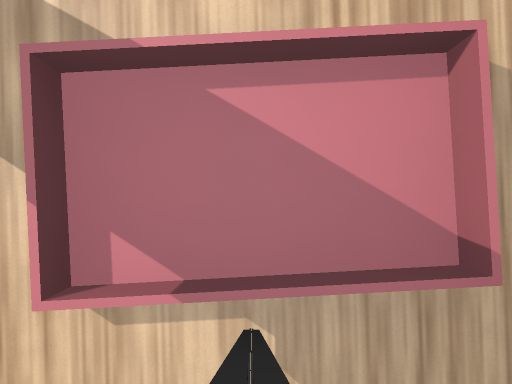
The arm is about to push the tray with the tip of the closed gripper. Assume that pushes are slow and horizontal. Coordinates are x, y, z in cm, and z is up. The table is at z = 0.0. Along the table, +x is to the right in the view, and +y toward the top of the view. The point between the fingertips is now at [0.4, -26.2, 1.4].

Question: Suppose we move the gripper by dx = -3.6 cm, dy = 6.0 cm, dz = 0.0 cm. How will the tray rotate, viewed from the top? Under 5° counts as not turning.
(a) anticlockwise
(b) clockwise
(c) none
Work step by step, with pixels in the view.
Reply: The push goes from [251, 343] to [171, 209].
In the view, it goes mostly up.
The center of mass is at [259, 168].
The push's line passes left of the center of mass.
Pushing up, left of the center of mass, turns it clockwise.
Answer: b

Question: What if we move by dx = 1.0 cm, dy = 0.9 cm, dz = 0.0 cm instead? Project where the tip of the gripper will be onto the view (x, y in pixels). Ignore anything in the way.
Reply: [273, 323]

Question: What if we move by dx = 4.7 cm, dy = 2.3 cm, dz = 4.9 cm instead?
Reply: [408, 339]

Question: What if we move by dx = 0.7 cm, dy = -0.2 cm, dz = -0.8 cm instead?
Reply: [266, 340]

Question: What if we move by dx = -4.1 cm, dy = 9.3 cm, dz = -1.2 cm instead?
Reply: [166, 139]

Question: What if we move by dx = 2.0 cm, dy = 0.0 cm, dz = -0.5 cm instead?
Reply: [294, 338]

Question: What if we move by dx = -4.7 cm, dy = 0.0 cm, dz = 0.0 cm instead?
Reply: [145, 343]
